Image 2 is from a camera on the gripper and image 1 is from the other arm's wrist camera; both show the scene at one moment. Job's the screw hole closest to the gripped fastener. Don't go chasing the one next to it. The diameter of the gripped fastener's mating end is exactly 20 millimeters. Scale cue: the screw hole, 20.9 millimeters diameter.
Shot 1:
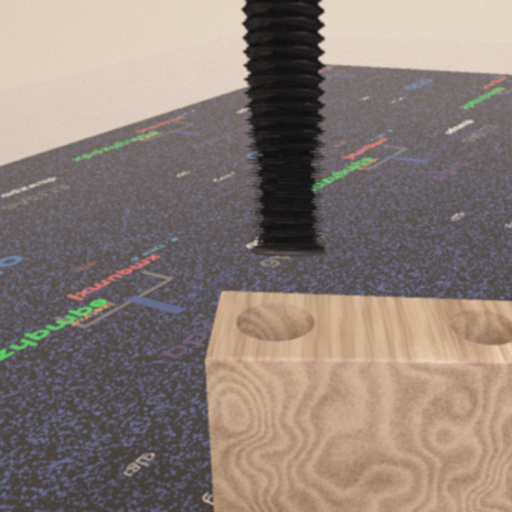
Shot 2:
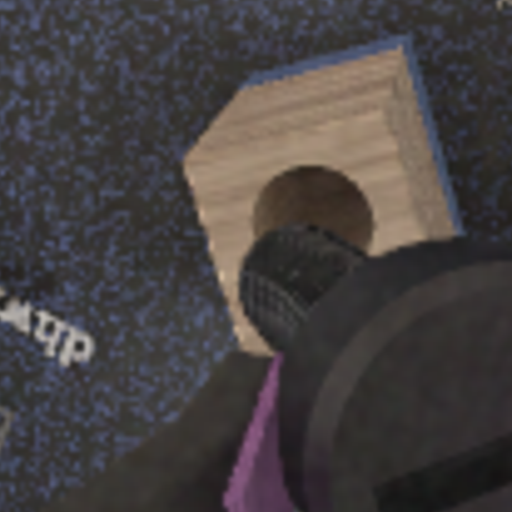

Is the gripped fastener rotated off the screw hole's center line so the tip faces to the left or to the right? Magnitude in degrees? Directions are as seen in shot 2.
15 deg left
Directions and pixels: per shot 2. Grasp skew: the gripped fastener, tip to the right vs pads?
no
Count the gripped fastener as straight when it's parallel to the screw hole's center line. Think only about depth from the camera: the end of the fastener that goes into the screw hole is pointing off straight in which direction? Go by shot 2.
Away from the camera
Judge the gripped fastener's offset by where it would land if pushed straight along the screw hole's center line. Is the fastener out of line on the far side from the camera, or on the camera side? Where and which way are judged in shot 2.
On the far side from the camera, 3.2 mm.
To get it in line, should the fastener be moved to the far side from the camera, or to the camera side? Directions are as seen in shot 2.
To the camera side, 3.2 mm.
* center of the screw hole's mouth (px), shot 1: (276, 321)
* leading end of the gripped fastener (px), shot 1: (288, 253)
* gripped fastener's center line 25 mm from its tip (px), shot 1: (286, 154)
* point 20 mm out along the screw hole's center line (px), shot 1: (276, 255)
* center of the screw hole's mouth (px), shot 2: (312, 224)
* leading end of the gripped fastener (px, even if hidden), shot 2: (298, 283)
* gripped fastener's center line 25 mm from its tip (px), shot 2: (336, 316)
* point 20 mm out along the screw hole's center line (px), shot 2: (299, 260)
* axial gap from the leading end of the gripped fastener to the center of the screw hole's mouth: 21.4 mm
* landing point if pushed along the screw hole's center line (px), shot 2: (312, 243)
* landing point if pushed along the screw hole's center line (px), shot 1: (287, 323)
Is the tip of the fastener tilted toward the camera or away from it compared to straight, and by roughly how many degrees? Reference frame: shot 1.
Toward the camera, 20°
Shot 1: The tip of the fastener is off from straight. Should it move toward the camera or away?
away
